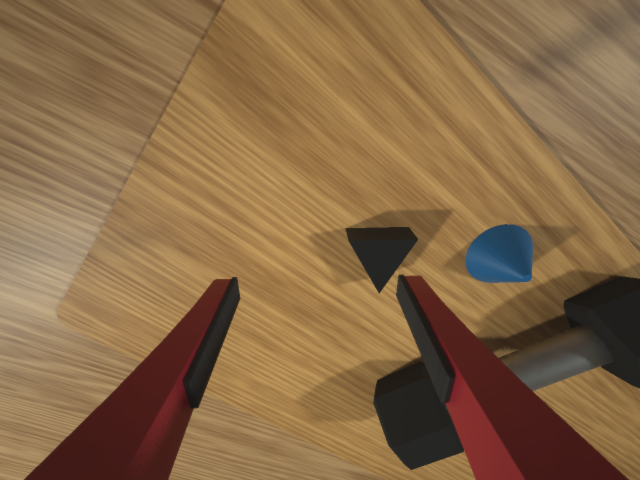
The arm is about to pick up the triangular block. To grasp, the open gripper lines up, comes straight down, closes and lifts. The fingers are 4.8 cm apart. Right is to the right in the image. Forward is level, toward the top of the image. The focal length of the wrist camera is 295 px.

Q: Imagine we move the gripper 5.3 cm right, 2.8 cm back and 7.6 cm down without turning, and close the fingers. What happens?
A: A finger hits the triangular block on the way in.

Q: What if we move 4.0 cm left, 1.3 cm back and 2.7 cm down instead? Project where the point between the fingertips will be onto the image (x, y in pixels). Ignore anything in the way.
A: (219, 275)

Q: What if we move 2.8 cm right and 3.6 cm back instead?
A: (396, 371)

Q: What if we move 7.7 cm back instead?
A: (318, 442)

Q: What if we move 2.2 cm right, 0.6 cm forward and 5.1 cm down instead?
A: (365, 211)

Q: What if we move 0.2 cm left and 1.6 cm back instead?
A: (311, 326)

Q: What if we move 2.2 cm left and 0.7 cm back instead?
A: (248, 306)
